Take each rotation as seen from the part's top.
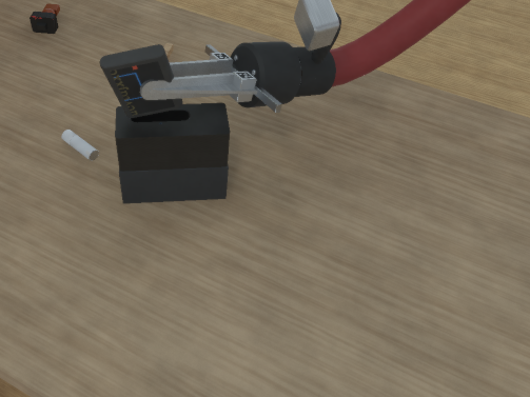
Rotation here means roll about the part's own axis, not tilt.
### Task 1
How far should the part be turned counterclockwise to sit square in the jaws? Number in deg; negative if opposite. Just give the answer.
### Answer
26
